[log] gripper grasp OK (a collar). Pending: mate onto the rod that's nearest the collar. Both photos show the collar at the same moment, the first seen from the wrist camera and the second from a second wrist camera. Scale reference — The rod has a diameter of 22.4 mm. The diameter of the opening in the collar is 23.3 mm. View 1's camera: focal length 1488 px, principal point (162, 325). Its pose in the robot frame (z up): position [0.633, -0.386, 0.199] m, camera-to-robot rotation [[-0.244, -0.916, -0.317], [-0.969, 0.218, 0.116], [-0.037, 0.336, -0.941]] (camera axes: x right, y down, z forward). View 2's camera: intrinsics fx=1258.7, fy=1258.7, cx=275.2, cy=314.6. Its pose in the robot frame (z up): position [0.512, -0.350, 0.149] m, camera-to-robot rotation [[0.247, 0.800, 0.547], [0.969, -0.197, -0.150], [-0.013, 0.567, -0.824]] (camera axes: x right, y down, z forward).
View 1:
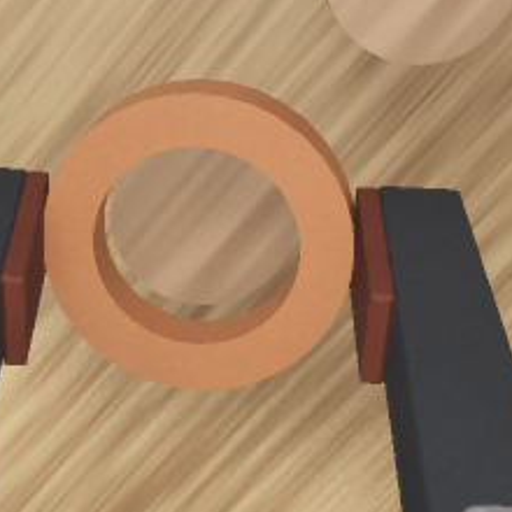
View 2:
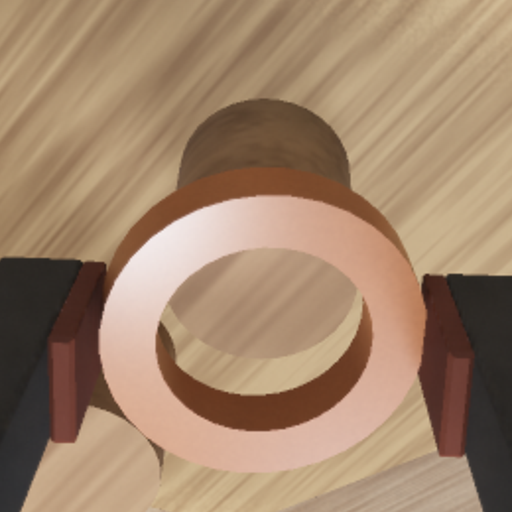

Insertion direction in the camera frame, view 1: [0.04, -0.34, 0.94]
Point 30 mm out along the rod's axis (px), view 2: (253, 452)
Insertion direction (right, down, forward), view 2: [0.01, -0.57, 0.82]
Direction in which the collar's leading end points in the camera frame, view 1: [0.14, -0.38, 0.91]
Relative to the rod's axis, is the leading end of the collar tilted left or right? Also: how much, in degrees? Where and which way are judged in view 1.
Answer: 6° right
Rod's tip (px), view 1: (203, 215)
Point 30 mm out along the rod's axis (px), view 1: (200, 295)
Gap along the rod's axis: 5.6 mm
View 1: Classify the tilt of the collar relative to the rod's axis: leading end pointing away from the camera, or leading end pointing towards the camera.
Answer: Towards
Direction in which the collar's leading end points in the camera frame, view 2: [-0.09, -0.52, 0.85]
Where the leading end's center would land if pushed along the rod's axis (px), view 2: (260, 281)
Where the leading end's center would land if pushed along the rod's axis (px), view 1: (203, 214)
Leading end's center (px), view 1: (203, 227)
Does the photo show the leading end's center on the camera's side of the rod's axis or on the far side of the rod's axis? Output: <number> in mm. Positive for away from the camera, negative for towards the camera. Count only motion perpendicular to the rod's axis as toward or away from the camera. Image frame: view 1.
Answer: -0.2
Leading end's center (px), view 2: (259, 309)
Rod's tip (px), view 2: (260, 280)
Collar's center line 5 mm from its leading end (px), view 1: (198, 241)
